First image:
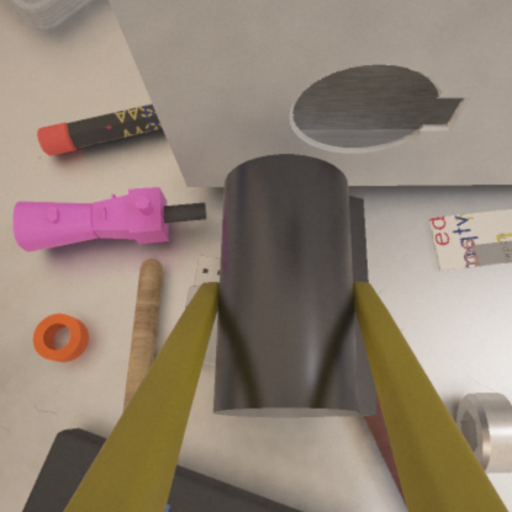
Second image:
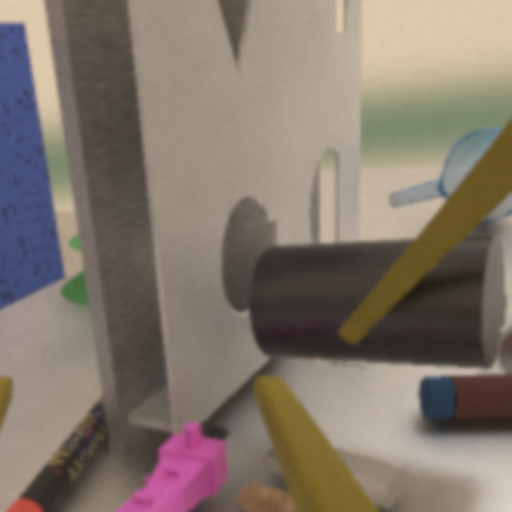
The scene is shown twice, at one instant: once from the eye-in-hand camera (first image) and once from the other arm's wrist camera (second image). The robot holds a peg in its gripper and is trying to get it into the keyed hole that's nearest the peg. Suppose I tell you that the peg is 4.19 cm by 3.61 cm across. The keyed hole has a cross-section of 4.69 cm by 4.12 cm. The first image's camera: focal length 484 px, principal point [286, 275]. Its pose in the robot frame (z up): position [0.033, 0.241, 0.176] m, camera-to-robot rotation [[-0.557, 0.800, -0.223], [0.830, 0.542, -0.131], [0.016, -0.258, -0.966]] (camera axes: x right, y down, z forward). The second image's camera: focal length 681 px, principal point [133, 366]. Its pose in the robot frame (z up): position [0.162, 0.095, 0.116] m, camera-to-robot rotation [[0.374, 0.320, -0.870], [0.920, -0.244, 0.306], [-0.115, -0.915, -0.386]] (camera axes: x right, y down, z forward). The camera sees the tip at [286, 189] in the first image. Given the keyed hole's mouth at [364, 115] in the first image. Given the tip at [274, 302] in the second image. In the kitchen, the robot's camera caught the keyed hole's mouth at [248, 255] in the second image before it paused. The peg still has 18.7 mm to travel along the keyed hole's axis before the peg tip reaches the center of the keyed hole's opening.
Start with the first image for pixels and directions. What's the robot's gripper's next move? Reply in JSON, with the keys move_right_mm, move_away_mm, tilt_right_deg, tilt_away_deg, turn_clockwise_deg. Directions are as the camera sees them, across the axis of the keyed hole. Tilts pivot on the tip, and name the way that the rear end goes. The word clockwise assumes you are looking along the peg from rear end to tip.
{"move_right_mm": 23.4, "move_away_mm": -6.0, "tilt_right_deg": 0, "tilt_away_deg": 5, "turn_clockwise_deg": -24}
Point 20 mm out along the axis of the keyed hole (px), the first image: [368, 179]
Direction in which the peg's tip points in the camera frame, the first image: [0.00, -0.94, 0.33]
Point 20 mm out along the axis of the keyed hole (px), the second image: [302, 257]
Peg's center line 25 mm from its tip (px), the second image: [351, 302]
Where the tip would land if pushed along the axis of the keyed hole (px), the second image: [221, 298]
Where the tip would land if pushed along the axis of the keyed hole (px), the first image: [285, 132]

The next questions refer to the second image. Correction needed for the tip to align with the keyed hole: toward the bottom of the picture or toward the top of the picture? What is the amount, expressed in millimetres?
15 mm up

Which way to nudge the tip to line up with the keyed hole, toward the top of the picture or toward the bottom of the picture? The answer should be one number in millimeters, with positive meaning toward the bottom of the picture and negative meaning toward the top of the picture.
-15
